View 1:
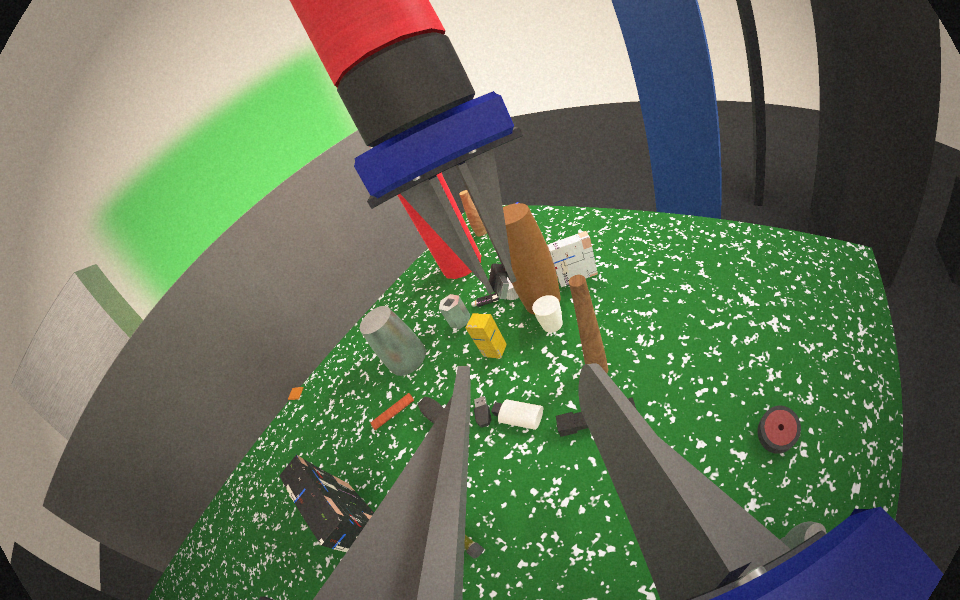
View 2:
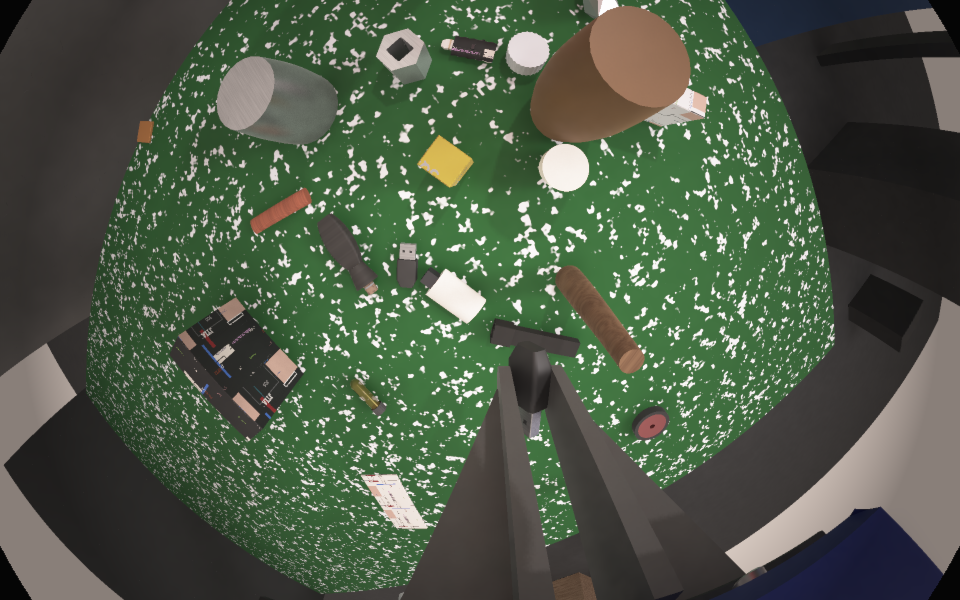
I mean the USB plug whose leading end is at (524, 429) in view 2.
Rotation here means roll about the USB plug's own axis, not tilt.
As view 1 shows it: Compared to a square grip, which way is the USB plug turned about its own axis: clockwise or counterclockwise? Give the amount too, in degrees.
Clockwise, 32 degrees

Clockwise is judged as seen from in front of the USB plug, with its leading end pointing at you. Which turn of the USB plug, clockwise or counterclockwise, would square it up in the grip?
Counterclockwise
